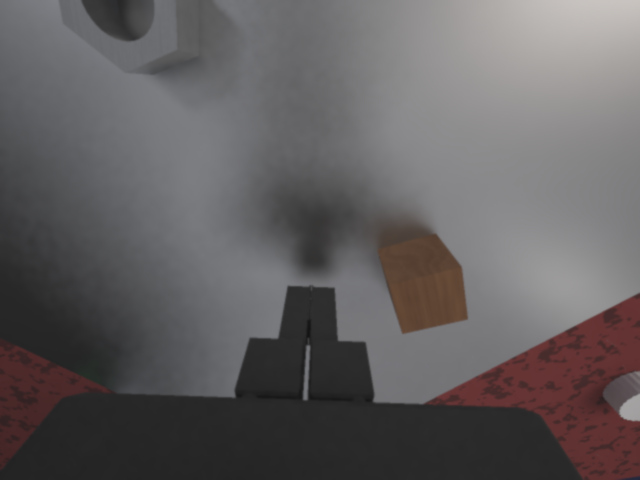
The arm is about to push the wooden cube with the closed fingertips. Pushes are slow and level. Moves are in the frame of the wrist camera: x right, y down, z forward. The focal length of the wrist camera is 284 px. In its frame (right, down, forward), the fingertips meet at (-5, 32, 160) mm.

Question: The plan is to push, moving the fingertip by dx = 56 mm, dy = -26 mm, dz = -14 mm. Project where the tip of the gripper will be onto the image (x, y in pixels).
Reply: (419, 253)

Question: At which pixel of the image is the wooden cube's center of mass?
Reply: (419, 282)

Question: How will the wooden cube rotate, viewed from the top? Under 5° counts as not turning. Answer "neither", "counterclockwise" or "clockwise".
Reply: clockwise

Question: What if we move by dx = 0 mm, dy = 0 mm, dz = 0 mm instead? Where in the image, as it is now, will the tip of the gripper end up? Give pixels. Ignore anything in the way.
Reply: (310, 296)

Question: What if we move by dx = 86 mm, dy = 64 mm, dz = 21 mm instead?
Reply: (446, 391)

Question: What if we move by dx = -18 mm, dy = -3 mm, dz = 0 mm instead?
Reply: (278, 292)

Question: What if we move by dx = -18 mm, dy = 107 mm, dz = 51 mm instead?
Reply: (288, 428)
